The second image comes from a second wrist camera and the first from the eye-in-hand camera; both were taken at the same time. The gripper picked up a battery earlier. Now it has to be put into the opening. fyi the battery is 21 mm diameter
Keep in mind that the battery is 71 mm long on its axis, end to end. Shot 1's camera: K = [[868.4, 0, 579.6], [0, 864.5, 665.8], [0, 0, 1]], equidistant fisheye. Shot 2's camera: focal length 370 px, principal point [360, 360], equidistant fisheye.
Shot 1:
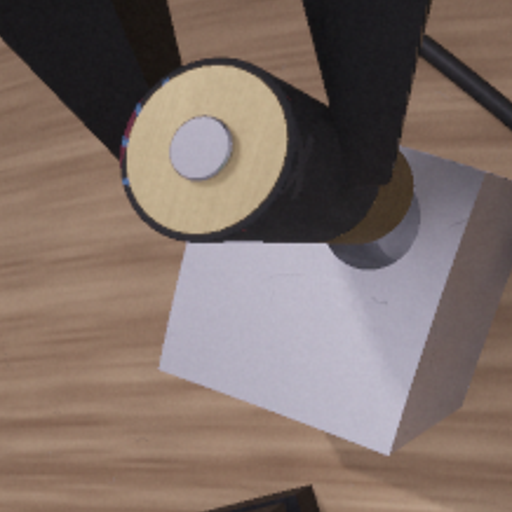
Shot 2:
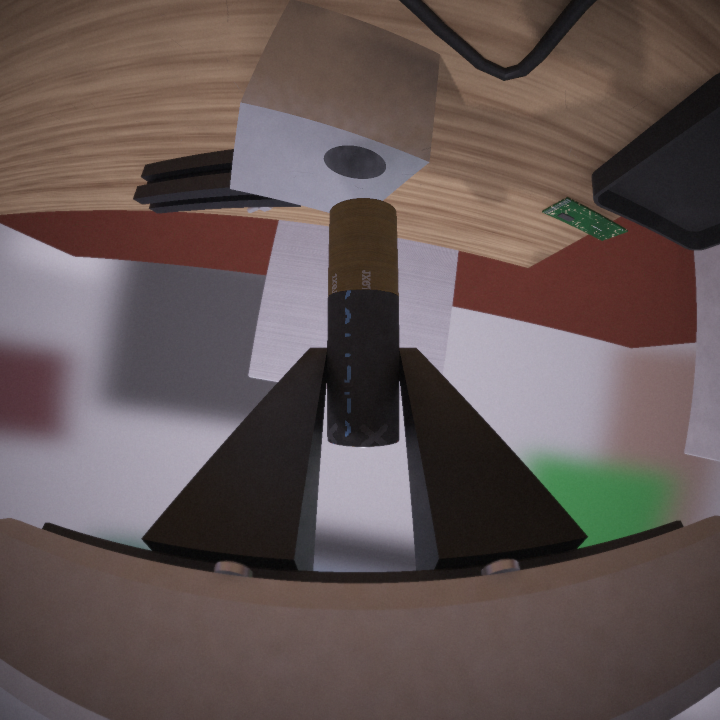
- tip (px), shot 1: [357, 189]
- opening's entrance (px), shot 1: [370, 219]
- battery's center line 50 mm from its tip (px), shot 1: [265, 164]
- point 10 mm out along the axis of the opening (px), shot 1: [351, 218]
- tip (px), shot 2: [363, 212]
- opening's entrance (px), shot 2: [354, 163]
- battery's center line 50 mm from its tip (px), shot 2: [363, 372]
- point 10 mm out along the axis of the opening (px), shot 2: [349, 187]
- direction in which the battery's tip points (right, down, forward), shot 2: [0.00, -1.00, 0.05]
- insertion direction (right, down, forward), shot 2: [0.16, -0.99, 0.04]
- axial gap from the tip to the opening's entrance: 21.2 mm
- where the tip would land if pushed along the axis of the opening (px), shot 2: [372, 158]
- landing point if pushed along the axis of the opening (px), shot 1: [397, 194]
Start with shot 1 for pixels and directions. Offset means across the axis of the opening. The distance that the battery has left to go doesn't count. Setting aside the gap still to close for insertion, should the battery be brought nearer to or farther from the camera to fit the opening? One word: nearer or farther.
farther
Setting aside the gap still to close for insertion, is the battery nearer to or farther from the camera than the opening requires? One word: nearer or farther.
nearer
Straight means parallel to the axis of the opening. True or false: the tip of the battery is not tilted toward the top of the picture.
True
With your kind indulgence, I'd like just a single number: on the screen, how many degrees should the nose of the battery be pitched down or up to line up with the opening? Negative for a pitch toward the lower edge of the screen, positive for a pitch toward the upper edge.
+2°
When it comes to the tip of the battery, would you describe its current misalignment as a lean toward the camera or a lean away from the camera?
Away
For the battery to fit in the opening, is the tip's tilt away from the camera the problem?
Yes
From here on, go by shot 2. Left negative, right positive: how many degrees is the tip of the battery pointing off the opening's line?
-9°
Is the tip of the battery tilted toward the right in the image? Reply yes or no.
no
